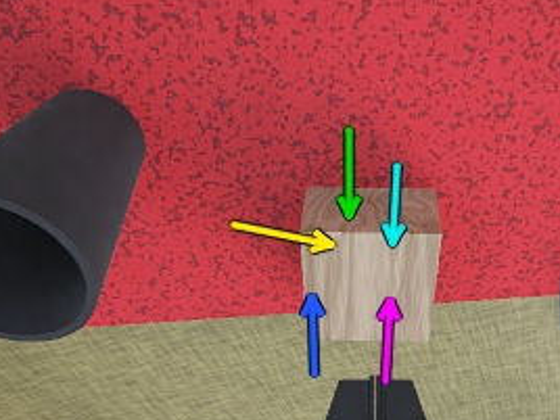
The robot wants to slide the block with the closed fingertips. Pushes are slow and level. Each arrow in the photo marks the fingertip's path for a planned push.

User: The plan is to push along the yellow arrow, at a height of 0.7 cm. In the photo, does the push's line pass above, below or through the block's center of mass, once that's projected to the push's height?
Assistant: Through it

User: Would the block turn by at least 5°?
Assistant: No.
